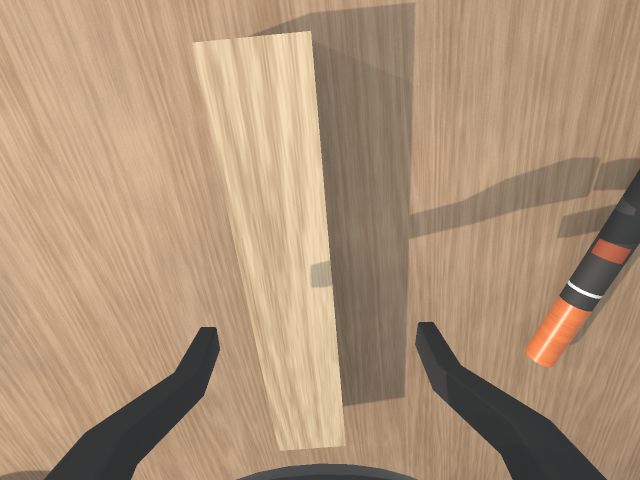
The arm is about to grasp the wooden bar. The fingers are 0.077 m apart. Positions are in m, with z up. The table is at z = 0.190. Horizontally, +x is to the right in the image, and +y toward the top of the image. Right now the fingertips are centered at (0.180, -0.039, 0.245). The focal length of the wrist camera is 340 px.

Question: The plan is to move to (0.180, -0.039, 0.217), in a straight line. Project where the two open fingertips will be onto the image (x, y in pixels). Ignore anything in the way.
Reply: (233, 297) and (399, 293)

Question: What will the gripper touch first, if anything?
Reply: Nothing
